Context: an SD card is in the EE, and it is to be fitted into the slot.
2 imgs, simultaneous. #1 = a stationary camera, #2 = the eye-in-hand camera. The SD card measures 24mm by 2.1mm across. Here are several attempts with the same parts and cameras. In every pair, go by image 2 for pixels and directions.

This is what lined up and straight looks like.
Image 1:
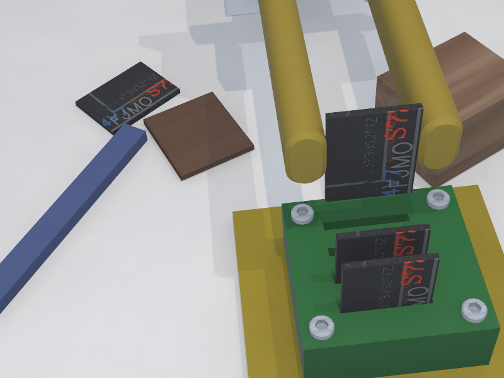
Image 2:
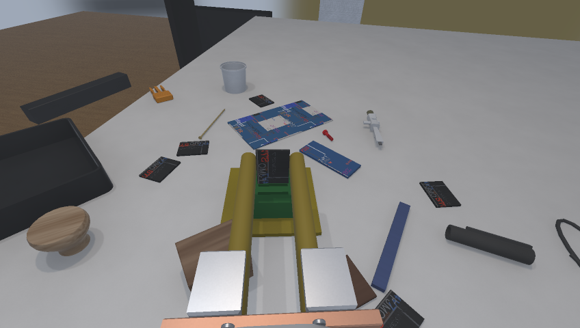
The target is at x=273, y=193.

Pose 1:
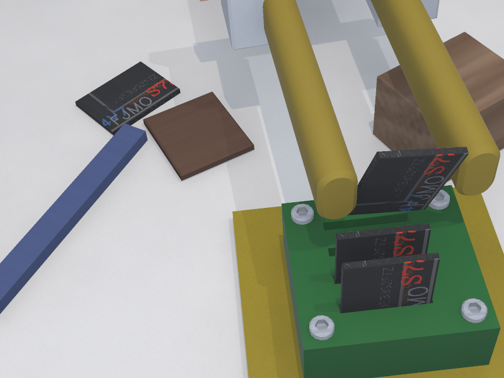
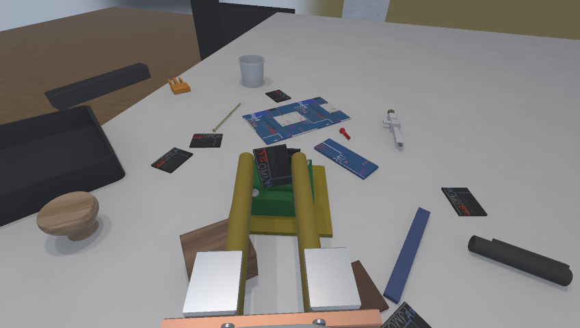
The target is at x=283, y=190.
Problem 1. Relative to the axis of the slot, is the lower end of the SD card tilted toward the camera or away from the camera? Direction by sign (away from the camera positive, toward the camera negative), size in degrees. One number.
-15

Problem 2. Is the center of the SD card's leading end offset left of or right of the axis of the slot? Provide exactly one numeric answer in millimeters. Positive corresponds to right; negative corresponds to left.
-4.9

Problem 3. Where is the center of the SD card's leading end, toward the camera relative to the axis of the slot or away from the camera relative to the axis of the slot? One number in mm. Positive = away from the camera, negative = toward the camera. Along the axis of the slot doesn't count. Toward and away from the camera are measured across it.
0.3

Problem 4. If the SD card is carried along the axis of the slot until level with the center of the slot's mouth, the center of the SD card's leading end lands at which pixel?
x=277, y=189

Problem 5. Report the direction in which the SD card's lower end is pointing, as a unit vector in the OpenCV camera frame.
[0.16, 0.89, 0.43]
